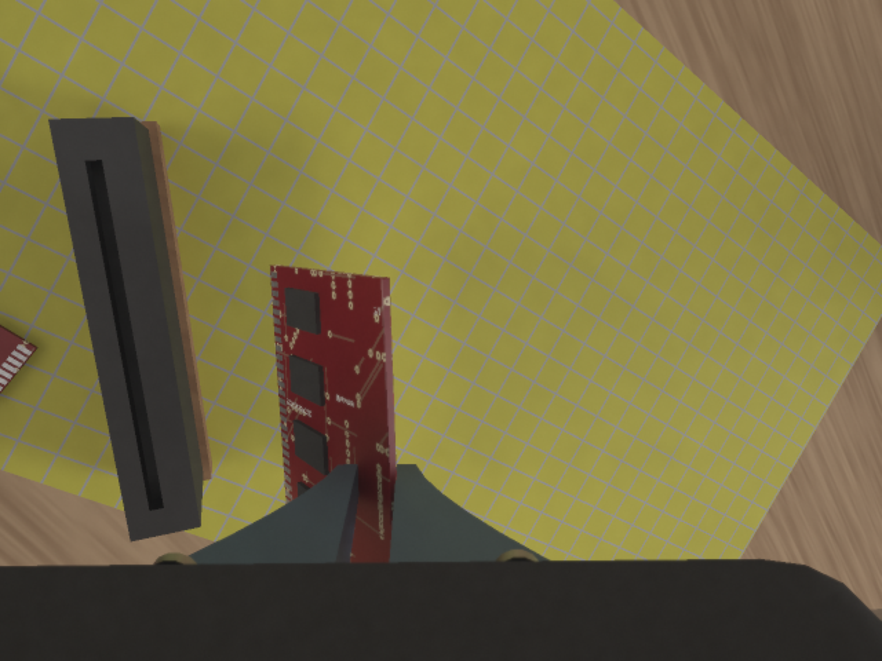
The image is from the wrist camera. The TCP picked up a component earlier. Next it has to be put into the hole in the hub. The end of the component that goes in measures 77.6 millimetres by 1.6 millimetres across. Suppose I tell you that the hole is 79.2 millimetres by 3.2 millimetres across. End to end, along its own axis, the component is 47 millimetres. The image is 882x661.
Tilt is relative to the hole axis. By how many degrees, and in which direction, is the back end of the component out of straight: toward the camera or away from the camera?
5°, toward the camera
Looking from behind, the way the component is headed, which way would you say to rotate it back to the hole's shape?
Counterclockwise.
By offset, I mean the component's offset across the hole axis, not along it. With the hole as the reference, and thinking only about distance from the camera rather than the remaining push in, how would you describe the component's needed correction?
Closer to the camera
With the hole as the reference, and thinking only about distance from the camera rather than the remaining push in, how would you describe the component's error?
Further from the camera than the target
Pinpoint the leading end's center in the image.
x=284, y=436
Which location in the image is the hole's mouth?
x=127, y=346
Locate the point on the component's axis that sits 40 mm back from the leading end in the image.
x=373, y=495
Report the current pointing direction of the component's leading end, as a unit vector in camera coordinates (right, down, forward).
[-0.58, -0.13, 0.80]
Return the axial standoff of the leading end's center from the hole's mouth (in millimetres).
10.3 mm
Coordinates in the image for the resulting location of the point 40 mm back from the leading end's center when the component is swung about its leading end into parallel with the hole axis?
x=307, y=522
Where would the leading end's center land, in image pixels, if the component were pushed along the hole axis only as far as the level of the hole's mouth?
x=280, y=420
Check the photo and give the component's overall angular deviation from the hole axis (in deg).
18°
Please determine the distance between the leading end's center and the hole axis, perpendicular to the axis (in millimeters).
38.0 mm
